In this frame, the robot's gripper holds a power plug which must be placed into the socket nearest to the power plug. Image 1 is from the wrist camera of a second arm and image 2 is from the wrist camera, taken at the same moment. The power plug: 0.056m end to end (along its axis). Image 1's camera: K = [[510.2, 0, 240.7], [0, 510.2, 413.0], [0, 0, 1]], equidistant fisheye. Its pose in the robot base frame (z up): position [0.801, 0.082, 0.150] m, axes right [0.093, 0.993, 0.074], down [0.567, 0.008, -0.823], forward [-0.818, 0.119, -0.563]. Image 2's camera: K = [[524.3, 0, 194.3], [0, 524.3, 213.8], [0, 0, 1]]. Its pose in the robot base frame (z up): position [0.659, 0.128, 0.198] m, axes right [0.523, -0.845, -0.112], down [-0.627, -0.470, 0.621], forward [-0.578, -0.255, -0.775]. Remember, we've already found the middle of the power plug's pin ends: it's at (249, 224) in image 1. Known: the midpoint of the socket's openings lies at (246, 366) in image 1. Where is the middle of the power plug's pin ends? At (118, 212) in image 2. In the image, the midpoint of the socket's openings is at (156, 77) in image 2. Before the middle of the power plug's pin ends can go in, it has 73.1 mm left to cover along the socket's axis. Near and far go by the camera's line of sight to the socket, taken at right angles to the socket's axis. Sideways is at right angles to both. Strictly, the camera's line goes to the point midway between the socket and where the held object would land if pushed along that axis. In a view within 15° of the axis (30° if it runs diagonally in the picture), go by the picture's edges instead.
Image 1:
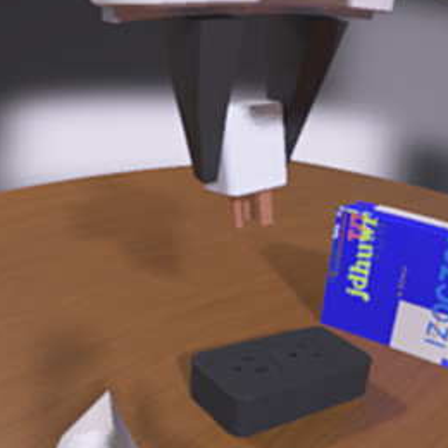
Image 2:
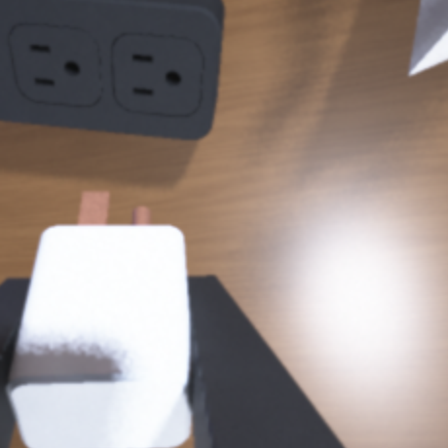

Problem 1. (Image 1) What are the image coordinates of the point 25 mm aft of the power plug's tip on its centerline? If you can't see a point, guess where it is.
(244, 172)
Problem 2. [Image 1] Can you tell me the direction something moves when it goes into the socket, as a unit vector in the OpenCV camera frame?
[-0.07, 0.82, 0.56]
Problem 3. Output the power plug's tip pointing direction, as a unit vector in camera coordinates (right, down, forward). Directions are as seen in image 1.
[0.08, 0.77, 0.63]
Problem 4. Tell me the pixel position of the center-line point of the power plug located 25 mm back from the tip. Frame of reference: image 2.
(113, 286)
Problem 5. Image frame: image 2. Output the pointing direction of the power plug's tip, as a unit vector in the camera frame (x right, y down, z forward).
[-0.07, -0.64, 0.76]
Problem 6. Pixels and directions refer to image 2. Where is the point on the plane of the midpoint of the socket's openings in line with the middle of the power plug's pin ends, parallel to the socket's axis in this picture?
(163, 87)
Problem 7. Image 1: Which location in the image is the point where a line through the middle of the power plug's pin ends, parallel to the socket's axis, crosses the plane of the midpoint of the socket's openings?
(237, 364)
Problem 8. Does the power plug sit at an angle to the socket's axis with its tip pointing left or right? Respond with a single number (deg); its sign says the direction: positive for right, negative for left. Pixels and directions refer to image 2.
-10
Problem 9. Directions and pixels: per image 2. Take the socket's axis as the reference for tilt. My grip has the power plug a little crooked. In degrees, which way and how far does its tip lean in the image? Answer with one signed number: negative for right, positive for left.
10°
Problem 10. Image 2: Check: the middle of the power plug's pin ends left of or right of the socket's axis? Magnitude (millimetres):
4 mm right
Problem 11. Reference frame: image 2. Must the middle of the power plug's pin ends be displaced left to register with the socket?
yes
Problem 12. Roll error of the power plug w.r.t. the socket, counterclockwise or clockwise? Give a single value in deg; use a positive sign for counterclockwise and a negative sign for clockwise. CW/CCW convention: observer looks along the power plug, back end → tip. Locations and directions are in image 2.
0
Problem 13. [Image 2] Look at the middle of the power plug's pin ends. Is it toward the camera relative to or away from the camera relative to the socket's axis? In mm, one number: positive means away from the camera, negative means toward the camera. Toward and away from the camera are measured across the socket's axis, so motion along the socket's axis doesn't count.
3
